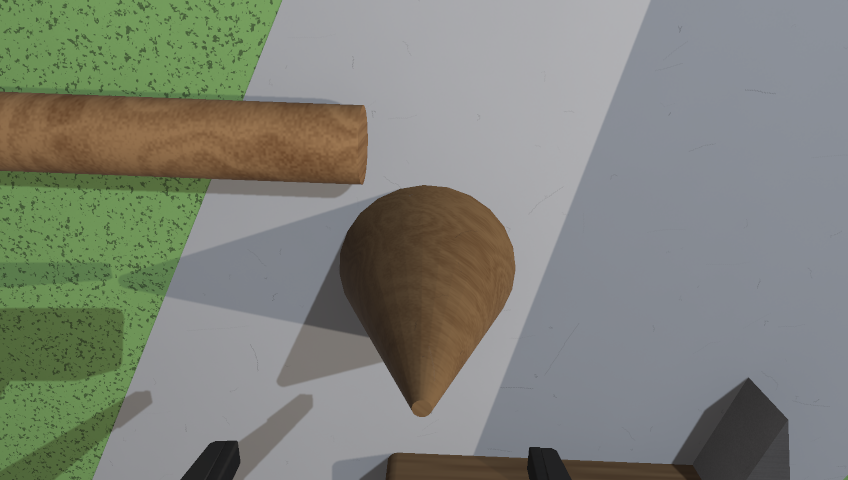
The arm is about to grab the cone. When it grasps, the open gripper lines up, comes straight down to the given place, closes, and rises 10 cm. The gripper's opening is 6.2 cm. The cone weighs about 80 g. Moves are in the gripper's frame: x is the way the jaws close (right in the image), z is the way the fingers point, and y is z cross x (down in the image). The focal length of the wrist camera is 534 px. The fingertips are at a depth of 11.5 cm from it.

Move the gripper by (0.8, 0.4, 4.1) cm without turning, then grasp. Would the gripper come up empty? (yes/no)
no

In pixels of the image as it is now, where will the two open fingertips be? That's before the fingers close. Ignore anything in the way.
(318, 361) and (531, 365)

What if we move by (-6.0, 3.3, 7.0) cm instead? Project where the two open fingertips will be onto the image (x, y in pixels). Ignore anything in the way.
(152, 382) and (323, 386)

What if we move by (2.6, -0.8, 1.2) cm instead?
(365, 388) and (635, 393)

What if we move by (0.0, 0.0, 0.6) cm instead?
(249, 431) and (523, 437)

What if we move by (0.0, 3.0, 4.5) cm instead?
(300, 423) and (497, 427)
